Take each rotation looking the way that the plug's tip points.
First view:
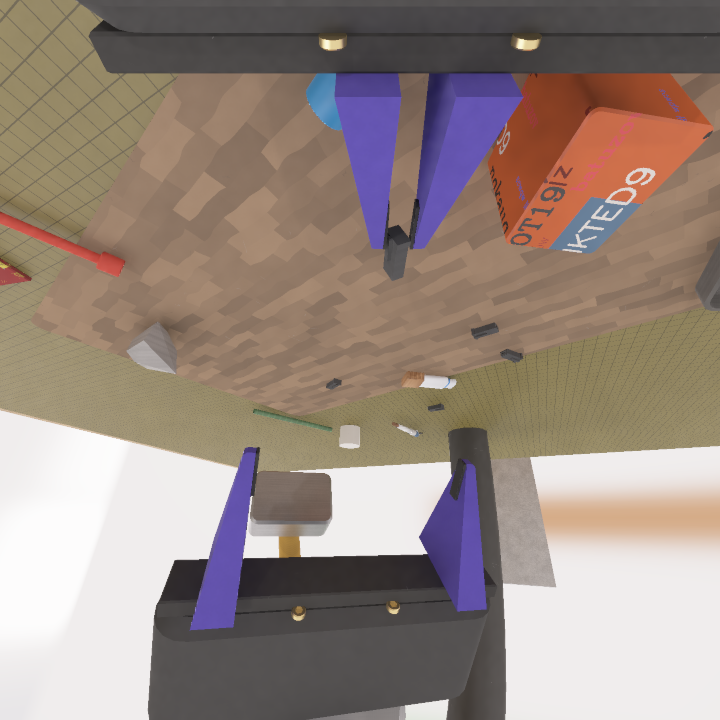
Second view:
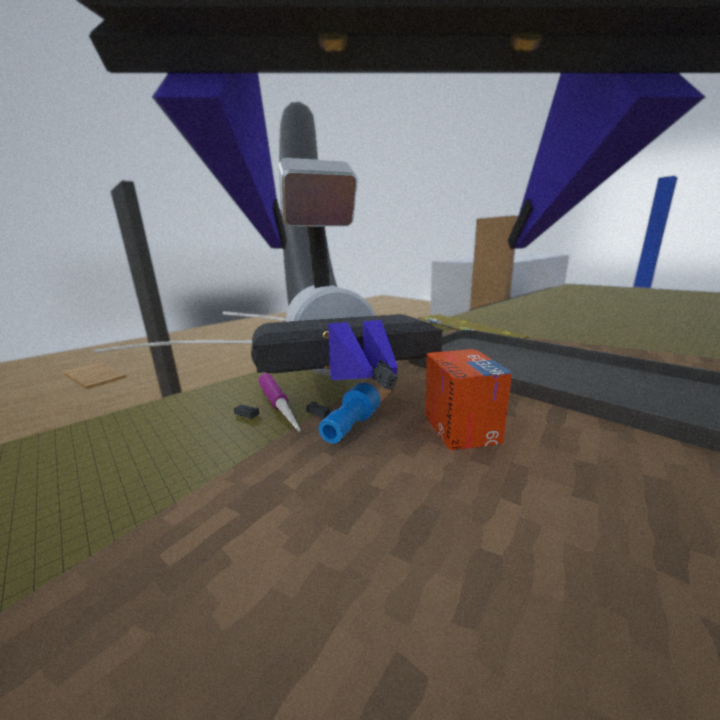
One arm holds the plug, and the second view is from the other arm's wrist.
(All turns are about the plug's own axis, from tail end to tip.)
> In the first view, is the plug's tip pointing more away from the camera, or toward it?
away
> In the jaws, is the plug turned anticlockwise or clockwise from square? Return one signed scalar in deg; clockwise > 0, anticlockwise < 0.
-25
